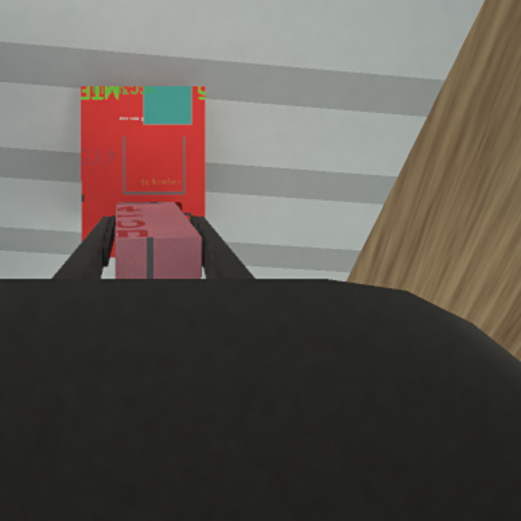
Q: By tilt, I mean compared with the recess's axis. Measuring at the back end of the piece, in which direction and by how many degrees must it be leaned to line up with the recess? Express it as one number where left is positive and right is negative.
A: +5°
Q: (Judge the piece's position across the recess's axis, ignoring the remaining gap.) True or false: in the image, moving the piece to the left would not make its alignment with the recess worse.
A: False
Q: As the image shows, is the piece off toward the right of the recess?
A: No
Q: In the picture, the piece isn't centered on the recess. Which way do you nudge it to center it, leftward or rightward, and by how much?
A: Rightward, 2 mm
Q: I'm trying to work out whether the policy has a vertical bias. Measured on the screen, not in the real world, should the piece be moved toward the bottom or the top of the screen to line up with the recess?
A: Bottom
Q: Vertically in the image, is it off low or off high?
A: High
